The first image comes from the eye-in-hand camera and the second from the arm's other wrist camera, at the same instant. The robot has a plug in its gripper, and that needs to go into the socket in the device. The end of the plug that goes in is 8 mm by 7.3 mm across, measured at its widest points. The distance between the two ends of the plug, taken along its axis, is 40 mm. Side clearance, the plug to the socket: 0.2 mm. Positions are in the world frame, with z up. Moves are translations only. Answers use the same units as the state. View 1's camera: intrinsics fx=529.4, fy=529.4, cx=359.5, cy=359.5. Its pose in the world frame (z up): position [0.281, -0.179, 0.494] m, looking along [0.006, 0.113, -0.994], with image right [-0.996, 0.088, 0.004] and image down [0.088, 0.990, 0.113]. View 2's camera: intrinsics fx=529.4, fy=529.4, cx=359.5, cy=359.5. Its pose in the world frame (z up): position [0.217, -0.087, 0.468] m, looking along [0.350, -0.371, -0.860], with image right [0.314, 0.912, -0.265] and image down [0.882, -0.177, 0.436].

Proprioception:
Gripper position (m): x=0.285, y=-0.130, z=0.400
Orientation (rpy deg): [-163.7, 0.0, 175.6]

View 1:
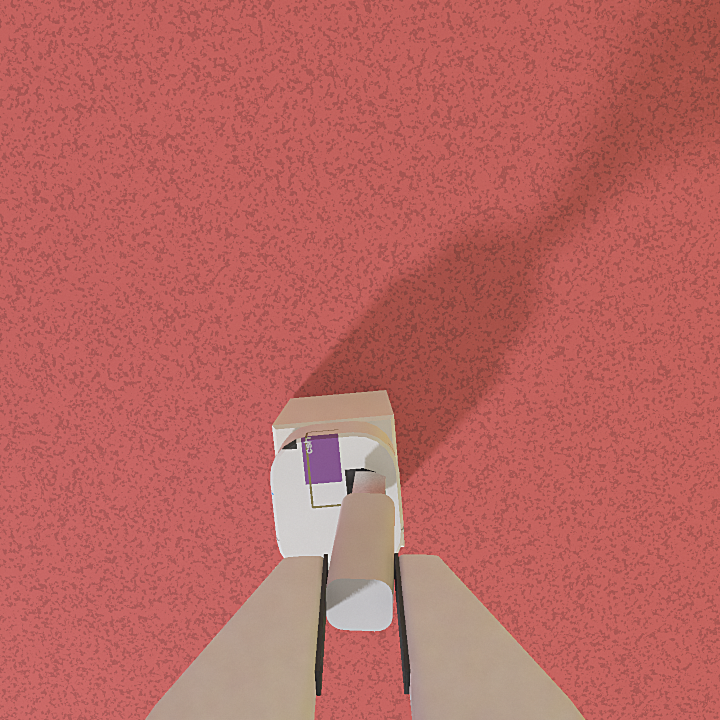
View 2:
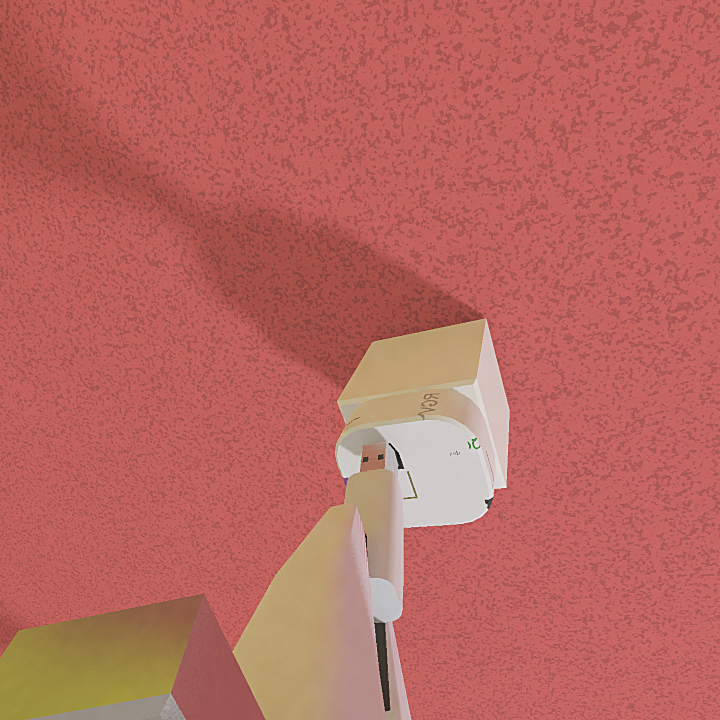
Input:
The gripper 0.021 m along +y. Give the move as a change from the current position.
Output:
x=0.000, y=0.021, z=0.000
